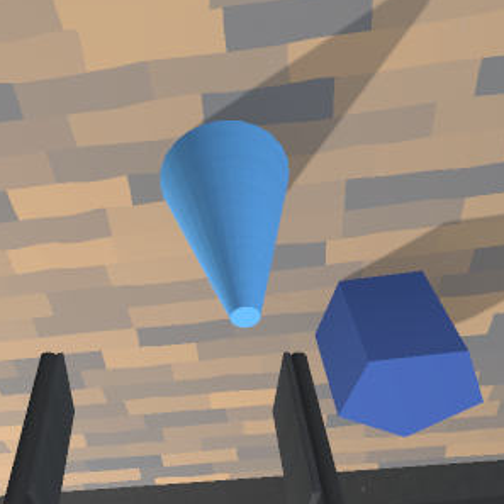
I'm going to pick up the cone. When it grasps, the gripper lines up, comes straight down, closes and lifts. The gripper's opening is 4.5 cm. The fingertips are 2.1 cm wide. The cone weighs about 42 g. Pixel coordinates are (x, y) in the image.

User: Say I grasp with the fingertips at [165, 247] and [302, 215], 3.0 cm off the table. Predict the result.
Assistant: It's held firmly, and lifts cleanly.
